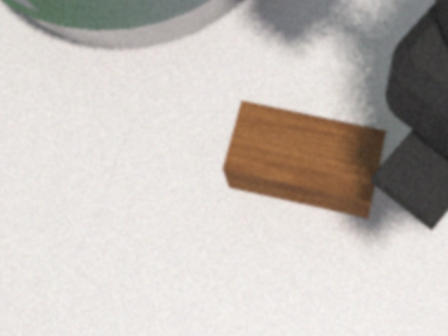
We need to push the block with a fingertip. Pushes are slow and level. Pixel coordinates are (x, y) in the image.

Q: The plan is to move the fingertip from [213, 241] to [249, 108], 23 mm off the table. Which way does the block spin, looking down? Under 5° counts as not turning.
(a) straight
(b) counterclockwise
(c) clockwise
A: c
